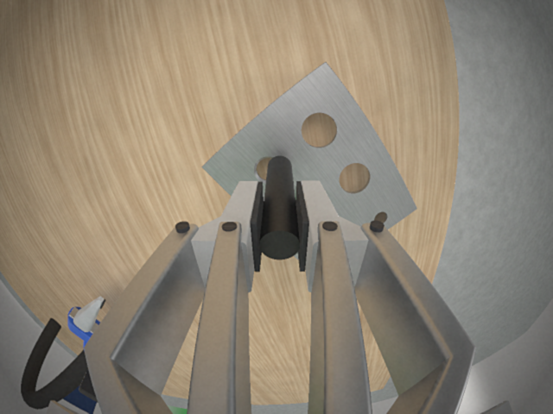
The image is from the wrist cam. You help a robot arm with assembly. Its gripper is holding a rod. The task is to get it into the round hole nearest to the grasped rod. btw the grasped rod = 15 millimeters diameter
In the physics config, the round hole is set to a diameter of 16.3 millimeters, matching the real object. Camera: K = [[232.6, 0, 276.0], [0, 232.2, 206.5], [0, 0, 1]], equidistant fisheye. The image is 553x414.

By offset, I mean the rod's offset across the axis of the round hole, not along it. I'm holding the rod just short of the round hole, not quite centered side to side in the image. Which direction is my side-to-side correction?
Leftward.

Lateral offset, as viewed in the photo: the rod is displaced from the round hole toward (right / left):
Right

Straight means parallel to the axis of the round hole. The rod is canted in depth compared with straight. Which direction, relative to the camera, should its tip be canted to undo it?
Away from the camera

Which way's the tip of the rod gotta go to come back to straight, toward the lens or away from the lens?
Away

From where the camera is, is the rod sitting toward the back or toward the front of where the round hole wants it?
front

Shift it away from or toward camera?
Away

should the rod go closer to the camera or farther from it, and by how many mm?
farther from the camera, 5.5 mm
